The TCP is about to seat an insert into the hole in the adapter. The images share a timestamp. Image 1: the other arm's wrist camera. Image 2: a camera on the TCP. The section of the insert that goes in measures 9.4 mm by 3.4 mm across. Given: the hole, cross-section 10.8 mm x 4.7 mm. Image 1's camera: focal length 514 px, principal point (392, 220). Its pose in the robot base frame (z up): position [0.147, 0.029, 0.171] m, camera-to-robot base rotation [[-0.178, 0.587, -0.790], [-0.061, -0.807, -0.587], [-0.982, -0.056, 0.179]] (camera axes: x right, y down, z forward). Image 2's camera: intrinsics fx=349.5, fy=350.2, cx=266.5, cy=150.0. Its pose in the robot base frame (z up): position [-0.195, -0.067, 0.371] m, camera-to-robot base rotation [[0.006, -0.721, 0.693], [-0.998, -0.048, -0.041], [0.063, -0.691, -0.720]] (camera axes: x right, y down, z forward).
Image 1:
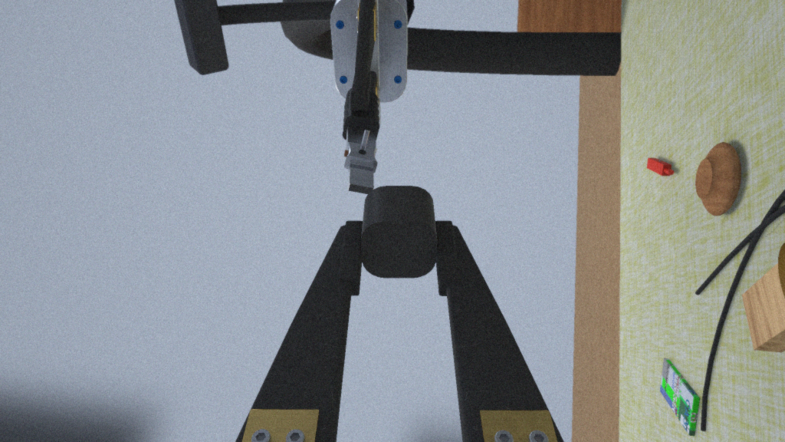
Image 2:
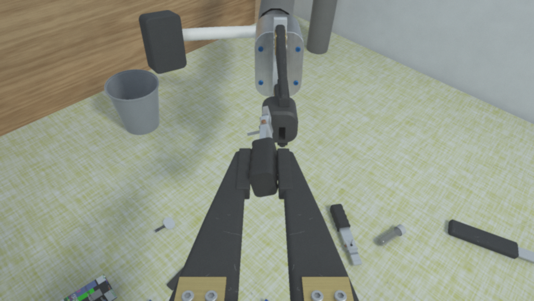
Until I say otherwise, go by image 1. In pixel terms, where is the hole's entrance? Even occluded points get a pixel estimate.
(409, 215)

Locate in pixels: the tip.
(360, 189)

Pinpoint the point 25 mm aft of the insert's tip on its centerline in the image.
(360, 155)

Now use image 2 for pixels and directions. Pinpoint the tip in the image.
(267, 112)

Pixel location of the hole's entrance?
(282, 133)

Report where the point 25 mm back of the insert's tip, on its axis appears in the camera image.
(266, 130)

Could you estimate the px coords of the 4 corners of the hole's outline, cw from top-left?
(278, 127), (285, 127), (285, 139), (278, 139)

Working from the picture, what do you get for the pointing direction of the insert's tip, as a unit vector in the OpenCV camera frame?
[0.02, -0.55, 0.84]

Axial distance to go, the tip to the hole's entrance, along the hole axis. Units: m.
0.001 m

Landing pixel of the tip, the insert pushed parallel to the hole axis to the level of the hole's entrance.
(267, 110)

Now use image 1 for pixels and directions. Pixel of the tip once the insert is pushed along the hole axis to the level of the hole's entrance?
(360, 191)

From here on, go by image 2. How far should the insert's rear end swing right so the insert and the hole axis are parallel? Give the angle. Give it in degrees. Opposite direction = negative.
2

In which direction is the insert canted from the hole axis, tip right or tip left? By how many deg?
2 degrees right

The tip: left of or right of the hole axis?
Left

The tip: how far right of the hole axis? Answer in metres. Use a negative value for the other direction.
-0.010

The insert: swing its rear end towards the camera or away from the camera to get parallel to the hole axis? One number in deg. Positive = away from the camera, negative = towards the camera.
3

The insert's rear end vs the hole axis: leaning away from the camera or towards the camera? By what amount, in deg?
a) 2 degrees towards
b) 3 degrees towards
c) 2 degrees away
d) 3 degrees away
b

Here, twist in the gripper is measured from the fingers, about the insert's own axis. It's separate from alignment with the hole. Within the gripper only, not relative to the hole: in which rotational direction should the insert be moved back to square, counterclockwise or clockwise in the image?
Clockwise

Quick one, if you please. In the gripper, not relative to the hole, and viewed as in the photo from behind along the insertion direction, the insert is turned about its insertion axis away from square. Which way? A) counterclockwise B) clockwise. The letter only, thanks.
A

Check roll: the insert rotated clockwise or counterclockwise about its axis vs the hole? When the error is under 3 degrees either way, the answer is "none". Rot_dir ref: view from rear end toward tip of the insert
Counterclockwise

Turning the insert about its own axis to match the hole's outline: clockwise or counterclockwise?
Clockwise

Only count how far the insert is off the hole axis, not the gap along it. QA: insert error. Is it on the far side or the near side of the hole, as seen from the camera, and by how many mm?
Near side, 19 mm

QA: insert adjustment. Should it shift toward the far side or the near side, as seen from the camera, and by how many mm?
Far side, 19 mm

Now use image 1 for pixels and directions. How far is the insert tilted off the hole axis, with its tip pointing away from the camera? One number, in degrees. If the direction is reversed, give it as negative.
2

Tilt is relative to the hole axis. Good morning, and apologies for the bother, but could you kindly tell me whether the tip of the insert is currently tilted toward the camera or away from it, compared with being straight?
Away
